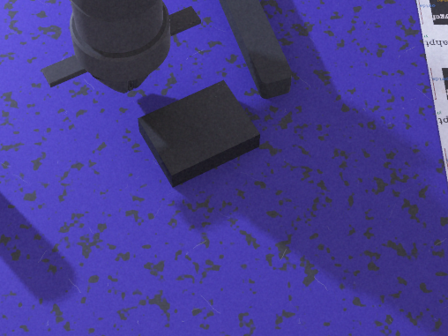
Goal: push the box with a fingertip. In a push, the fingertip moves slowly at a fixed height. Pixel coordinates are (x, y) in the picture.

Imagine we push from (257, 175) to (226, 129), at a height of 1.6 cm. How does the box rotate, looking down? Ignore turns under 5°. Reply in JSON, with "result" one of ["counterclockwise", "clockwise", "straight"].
{"result": "counterclockwise"}
